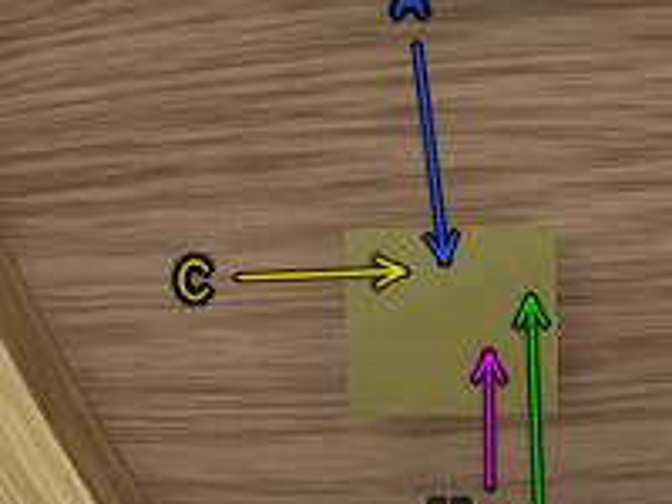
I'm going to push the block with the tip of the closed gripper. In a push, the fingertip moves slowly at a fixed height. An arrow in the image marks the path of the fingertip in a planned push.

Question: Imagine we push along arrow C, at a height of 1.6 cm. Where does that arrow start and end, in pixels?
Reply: From (238, 277) to (403, 271)

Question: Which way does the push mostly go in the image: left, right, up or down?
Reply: right

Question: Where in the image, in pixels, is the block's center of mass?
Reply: (451, 316)

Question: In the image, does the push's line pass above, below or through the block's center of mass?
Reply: Above it

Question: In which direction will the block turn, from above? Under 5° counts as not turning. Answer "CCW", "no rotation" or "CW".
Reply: CW
